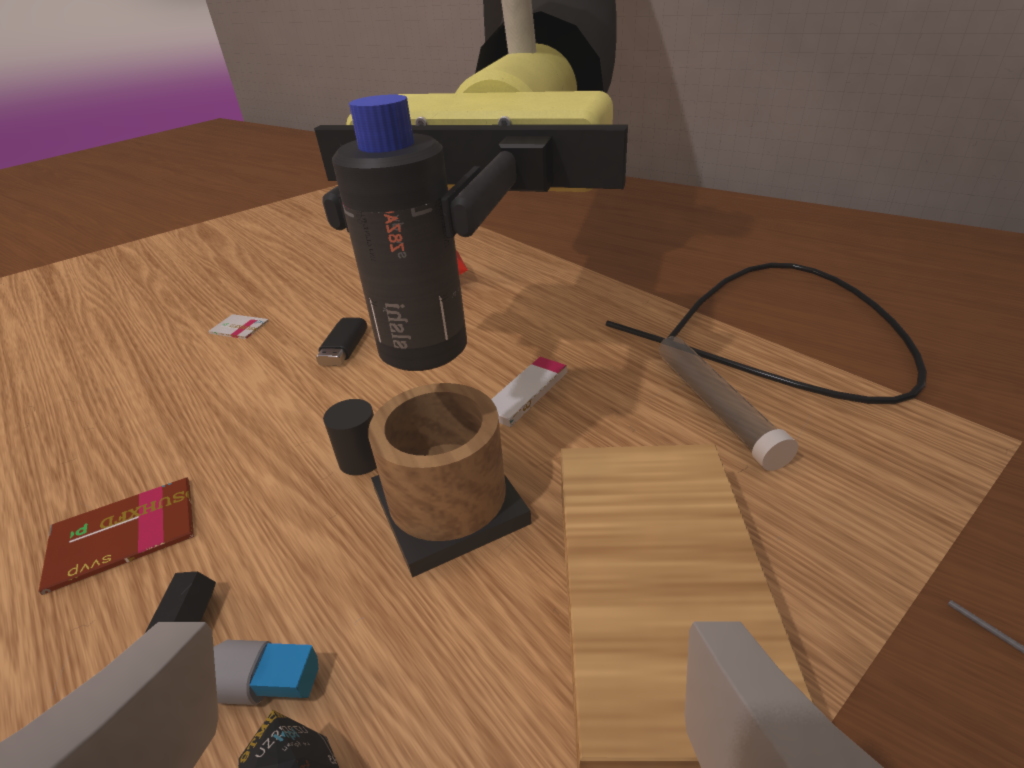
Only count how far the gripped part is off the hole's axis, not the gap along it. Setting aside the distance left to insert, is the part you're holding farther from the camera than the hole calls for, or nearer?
Farther
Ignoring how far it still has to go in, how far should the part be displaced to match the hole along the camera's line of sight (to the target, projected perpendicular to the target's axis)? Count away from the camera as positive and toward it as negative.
-2.9 mm
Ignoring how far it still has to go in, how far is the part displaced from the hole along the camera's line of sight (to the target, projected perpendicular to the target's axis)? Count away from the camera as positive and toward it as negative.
+2.9 mm
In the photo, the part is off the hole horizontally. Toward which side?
The right side
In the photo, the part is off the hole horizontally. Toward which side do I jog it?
The left side
